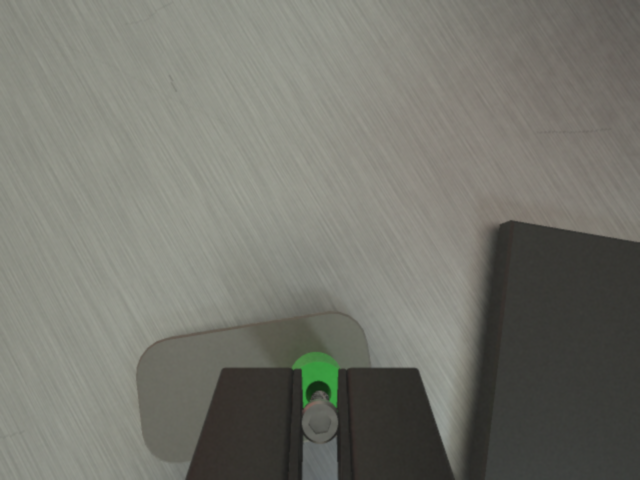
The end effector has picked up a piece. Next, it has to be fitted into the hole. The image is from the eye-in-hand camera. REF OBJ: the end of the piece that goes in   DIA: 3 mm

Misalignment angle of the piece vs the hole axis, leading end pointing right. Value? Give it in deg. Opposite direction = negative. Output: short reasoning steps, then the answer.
Leading end at [320, 400]
20 mm back along its center line: [320, 419]
If it were straight, that would be at [326, 437]
The difference has a component of 6.4 px left
At about 8.54 px/mm, that's 6.4 / 8.54 = 0.7 mm
Its rear end leans asin(0.7 / 20) = 2° that way, so its leading end points right
Answer: 2
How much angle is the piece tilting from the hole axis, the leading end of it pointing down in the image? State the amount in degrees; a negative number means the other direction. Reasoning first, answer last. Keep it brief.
Leading end at [320, 400]
20 mm back along its center line: [320, 419]
If it were straight, that would be at [326, 437]
The difference has a component of 18.0 px up in the image
At about 8.9 px/mm, that's 18.0 / 8.9 = 2.0 mm
Its rear end leans asin(2.0 / 20) = 6° that way, so its leading end points down in the image
Answer: 6
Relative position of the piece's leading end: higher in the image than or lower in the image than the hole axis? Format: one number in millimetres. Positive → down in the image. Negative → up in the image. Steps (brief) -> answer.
Leading end at [320, 400], hole at [318, 394]
Gap along the axis ≈ 6.7 mm
Pushed straight in, it lands at [318, 391]
Its miss has a component of 2.1 px up in the image
Scale that way ≈ 5.96 px/mm
Offset = 2.1 / 5.96 = 0.4 mm
Answer: -0.4
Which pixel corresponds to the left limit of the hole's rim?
[305, 394]
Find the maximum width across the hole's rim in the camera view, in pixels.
27
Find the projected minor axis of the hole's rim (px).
26
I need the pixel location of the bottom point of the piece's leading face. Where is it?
[320, 410]
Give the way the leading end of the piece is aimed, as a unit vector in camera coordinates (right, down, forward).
[0.00, 0.22, 0.98]
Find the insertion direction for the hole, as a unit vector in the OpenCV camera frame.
[-0.04, 0.12, 0.99]
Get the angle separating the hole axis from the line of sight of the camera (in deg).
11
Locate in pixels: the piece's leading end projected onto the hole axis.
[319, 402]
